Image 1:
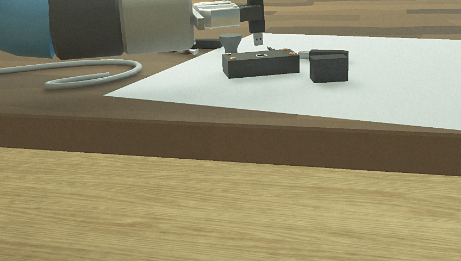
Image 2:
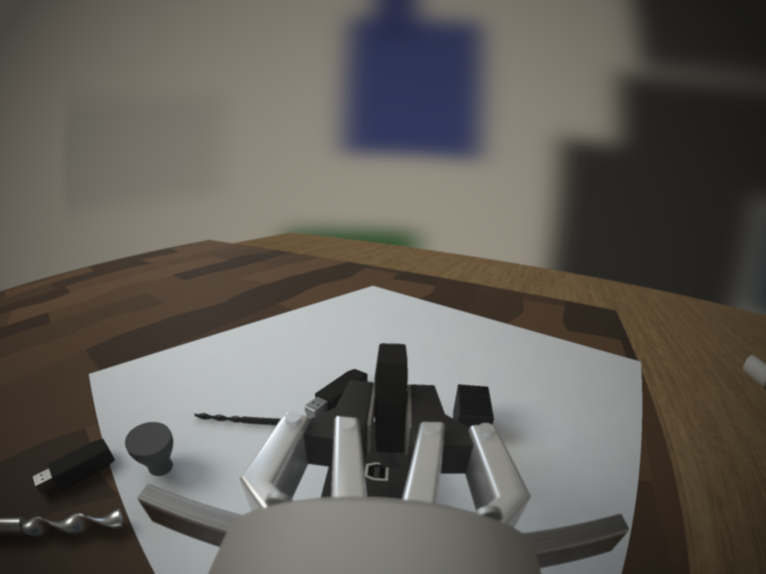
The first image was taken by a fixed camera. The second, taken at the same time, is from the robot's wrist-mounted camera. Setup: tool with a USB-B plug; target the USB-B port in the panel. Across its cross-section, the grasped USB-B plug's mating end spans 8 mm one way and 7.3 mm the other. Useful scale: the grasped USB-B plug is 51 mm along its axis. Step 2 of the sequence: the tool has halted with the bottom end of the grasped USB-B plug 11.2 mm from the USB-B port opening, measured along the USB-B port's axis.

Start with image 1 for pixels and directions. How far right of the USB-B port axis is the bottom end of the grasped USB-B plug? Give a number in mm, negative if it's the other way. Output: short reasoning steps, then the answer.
Tip at (258, 44), USB-B port at (261, 55)
Gap along the axis ≈ 11.2 mm
Pushed straight in, it lands at (258, 56)
Its miss has a component of 2.7 px left
Scale that way ≈ 1.06 px/mm
Offset = 2.7 / 1.06 = 2.5 mm
=> -2.5
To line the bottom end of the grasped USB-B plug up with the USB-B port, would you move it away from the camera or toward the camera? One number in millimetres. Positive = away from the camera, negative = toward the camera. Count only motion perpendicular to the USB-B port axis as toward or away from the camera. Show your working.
Image 1: tip at (258, 44), USB-B port at (261, 55)
Image 2: tip at (389, 460), USB-B port at (376, 471)
Let g be the gap along the axis, d the offset away from image 1's camera, and s the offset to the right in image 1
s ≈ -2.6 mm
In image 1 it looks 9.8 mm out along the axis: 0.98 g + 0.2 d = 9.8
In image 2 it looks 4.9 mm across the axis (right is positive): -0.97 d + 0.26 s = 4.9
Solving: g = 11.2 mm, d = -5.7 mm
=> +5.7
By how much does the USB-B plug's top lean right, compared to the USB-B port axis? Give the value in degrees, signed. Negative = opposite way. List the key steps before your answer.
Tip at (258, 44)
30 mm back along its center line: (255, 12)
If it were straight, that would be at (257, 12)
The difference has a component of 1.5 px left
At about 1.09 px/mm, that's 1.5 / 1.09 = 1.4 mm
Its top leans asin(1.4 / 30) = 3° that way, so its tip points right
=> -3
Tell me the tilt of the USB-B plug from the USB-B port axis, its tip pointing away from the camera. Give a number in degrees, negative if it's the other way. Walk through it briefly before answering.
If it were straight, the USB-B plug would be seen about 80° from end-on
It's seen about 81° from end-on
Its top leans 81 - 80 = 1° away from the camera, so its tip points toward the camera
=> -1
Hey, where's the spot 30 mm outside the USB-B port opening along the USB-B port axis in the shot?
(260, 23)
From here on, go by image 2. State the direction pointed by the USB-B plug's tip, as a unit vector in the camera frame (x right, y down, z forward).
[0.00, 0.94, 0.33]
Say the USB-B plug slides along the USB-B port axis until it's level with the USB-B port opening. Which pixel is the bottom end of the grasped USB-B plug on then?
(388, 478)
